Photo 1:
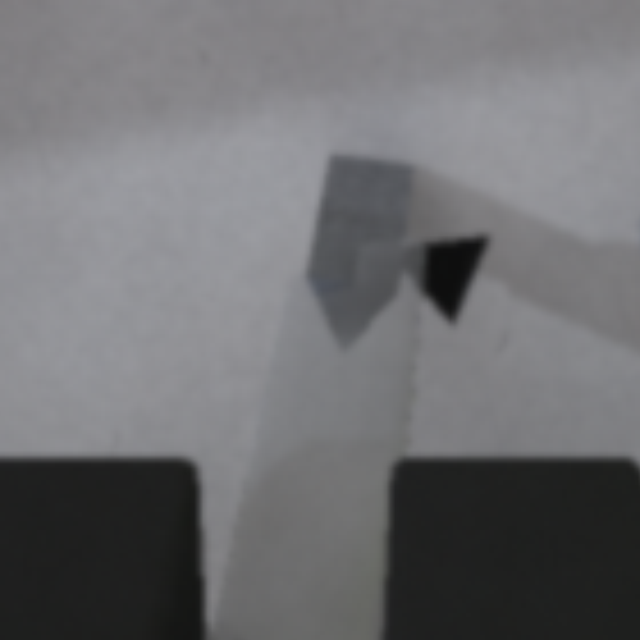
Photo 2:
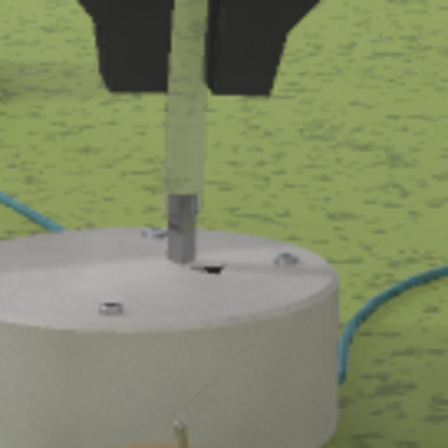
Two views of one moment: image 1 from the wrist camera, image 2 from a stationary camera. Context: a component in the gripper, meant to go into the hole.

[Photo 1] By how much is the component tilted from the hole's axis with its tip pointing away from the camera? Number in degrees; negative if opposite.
0
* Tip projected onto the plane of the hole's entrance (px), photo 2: (181, 262)
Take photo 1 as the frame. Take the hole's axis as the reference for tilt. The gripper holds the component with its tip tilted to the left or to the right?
The tip is tilted to the left.
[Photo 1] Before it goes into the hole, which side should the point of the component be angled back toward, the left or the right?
It should be angled back toward the right.
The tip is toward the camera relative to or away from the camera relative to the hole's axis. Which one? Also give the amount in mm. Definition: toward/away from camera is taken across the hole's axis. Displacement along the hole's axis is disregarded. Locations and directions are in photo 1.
Toward, 4.9 mm
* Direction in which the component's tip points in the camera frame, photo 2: [0.00, 0.93, 0.37]
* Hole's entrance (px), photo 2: (210, 269)
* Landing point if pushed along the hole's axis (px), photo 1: (369, 177)
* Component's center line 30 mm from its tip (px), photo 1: (301, 623)
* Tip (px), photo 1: (369, 179)
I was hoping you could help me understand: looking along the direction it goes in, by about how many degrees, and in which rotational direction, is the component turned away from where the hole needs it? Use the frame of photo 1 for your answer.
17° clockwise
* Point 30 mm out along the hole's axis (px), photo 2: (212, 86)
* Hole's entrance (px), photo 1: (442, 270)
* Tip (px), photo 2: (181, 261)
